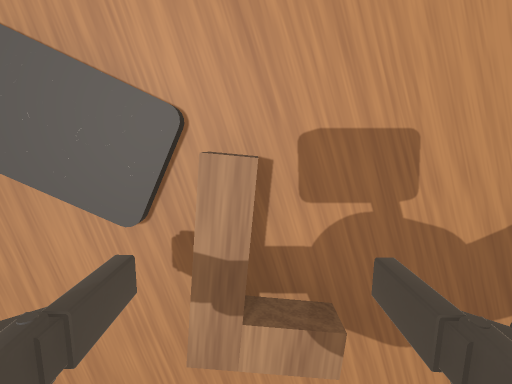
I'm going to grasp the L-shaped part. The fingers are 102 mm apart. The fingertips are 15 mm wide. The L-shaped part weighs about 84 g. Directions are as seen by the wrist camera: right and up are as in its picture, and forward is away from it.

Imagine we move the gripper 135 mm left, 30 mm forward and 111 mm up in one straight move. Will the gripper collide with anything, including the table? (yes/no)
yes
